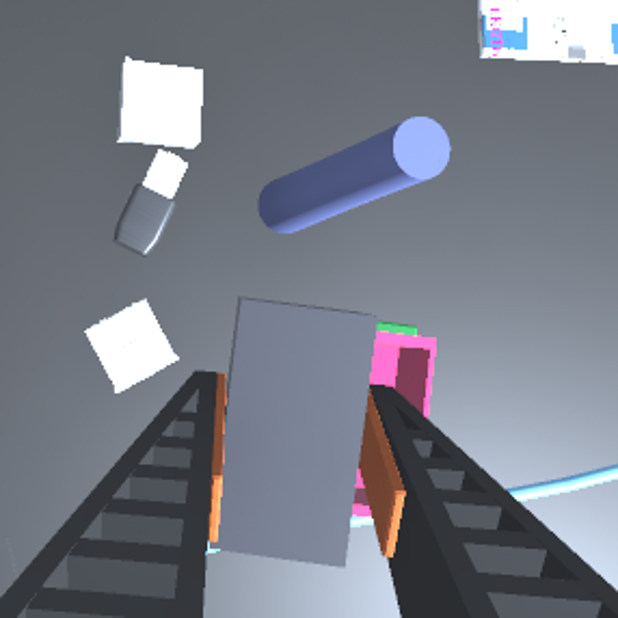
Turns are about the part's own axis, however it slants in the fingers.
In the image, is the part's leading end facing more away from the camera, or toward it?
away
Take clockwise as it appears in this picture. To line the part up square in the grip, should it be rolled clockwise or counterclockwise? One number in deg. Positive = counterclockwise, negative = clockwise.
3
